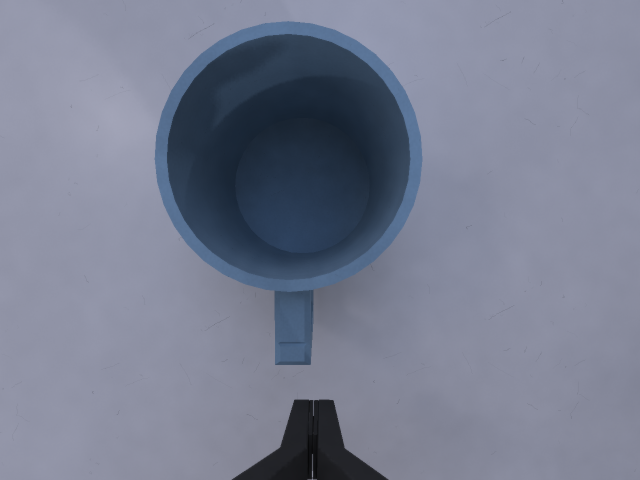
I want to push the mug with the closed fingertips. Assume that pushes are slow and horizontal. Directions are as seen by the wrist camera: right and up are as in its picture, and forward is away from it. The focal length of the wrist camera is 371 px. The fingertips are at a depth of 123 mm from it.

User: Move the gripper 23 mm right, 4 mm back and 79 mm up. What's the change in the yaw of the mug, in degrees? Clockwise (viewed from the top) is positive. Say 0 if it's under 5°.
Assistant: -37

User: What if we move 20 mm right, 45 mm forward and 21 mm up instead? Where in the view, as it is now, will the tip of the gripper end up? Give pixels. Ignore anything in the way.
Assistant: [358, 324]
